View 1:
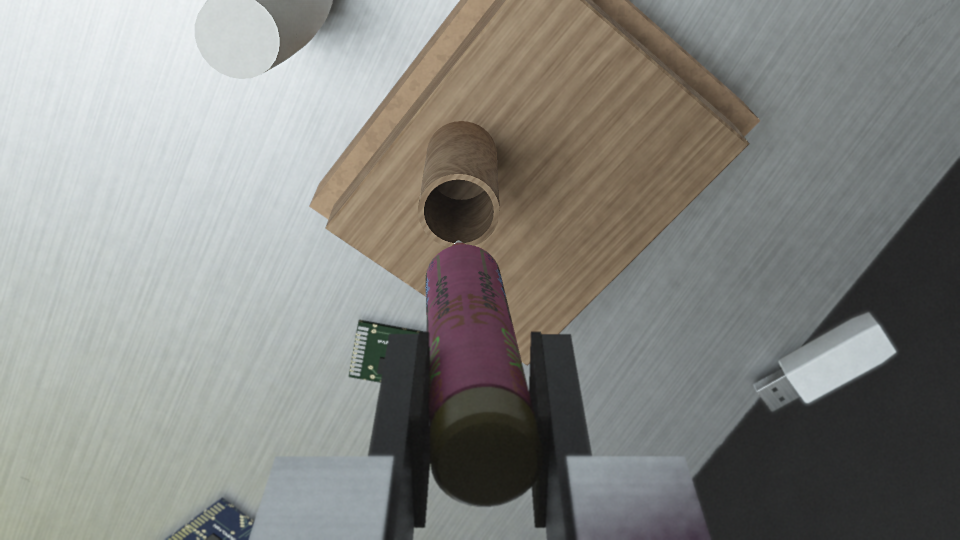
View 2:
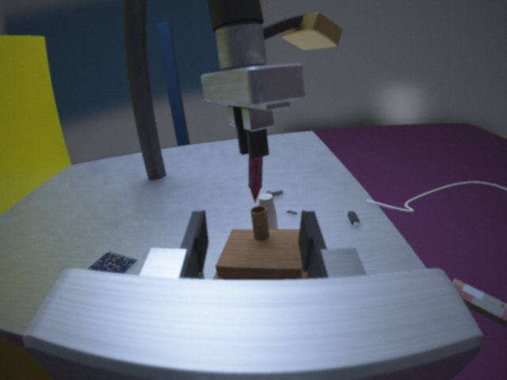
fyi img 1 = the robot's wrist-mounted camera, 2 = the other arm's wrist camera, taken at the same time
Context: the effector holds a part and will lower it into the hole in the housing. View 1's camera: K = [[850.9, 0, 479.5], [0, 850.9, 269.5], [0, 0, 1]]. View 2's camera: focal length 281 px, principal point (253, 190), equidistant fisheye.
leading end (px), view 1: (458, 243)
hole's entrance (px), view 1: (458, 212)
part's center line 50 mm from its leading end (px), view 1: (471, 344)
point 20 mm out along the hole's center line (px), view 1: (456, 250)
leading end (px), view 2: (255, 203)
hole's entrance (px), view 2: (258, 209)
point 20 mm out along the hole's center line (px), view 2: (256, 194)
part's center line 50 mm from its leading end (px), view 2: (255, 162)
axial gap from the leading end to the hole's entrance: 10.1 mm
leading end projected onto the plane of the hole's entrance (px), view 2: (256, 210)
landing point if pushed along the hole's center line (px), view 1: (459, 224)

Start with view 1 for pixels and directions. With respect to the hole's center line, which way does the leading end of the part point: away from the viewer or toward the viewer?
away

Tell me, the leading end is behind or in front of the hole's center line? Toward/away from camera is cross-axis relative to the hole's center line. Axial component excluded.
behind

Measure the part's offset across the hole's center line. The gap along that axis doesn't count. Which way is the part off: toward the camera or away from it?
Away from the camera, 3.3 mm.

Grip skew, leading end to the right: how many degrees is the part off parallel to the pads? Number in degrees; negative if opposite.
-4.0

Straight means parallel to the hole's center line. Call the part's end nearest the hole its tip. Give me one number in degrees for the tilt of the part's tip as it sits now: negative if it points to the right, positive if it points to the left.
+3.7°

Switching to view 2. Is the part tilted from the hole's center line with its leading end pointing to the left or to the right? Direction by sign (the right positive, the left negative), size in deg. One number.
-7.0

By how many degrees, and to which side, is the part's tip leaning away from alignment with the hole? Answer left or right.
7.0 degrees, left
